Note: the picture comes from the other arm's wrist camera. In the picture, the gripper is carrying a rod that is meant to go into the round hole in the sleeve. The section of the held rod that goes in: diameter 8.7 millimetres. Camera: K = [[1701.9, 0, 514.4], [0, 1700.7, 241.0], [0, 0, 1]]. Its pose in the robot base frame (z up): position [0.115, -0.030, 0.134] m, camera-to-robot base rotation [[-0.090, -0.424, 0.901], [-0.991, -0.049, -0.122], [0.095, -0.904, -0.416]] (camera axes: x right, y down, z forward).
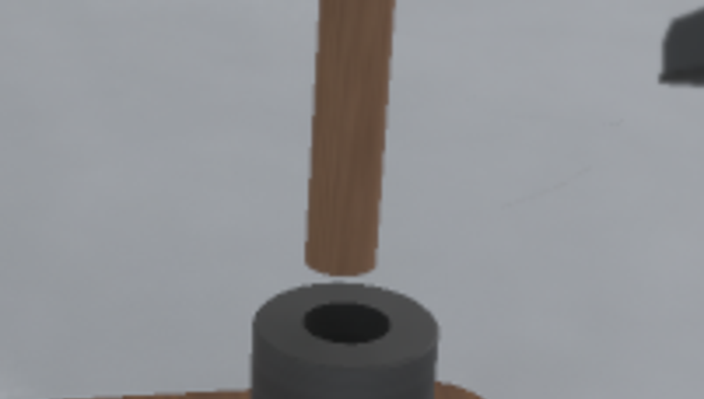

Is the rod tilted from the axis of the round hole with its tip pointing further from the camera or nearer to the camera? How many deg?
2° nearer
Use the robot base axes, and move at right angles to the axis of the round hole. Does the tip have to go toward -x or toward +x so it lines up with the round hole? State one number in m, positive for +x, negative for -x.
-0.0009
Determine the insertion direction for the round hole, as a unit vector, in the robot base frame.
[0.00, 0.00, -1.00]
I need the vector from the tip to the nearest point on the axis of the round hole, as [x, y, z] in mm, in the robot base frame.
[-0.9, -1.2, 0.0]
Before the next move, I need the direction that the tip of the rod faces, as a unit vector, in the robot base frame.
[-0.04, 0.01, -1.00]
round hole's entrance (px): [346, 322]
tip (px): [340, 262]
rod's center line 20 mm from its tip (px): [350, 106]
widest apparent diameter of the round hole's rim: 89 px
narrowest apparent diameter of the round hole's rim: 41 px
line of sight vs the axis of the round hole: 62°
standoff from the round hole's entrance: 0.0078 m
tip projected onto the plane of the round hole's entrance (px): [337, 318]
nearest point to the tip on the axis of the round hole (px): [350, 265]
